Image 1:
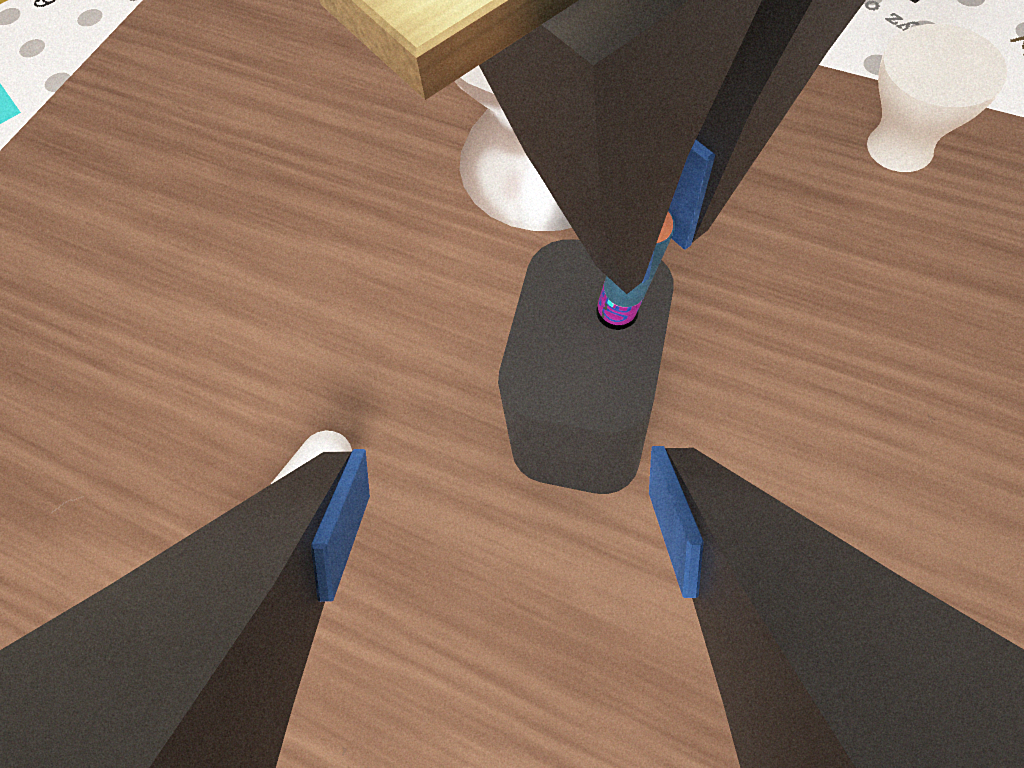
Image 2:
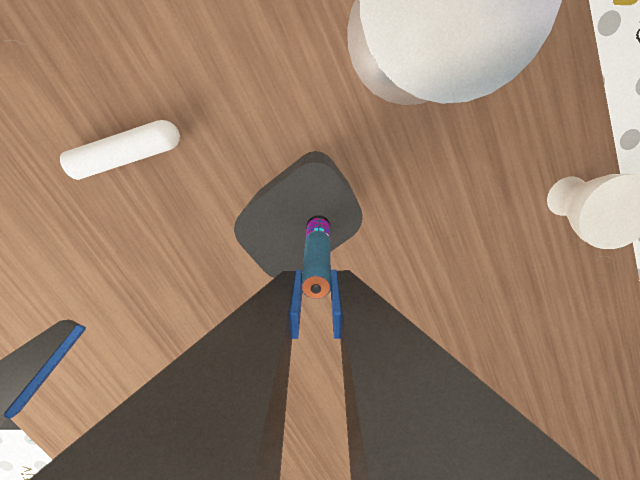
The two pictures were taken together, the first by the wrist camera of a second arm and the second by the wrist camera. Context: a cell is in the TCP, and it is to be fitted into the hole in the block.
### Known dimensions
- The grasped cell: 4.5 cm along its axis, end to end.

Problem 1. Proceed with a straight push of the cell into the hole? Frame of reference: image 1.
Not yet. Tilt the cell's tail end 7° left and 8° farther from the camera, pivoting on its leading end. Then guide it straight in.
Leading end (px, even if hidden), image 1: (617, 306)
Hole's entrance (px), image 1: (617, 311)
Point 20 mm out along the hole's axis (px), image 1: (621, 268)
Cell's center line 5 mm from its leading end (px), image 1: (620, 299)
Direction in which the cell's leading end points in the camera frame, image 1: [-0.03, 0.30, 0.95]
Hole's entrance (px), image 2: (318, 226)
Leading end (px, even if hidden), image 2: (318, 228)
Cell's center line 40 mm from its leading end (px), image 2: (316, 280)
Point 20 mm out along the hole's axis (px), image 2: (318, 241)
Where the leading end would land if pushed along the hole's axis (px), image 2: (318, 226)
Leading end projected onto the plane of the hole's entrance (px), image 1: (617, 311)
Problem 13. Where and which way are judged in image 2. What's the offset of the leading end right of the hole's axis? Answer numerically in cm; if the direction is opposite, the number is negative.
0.00
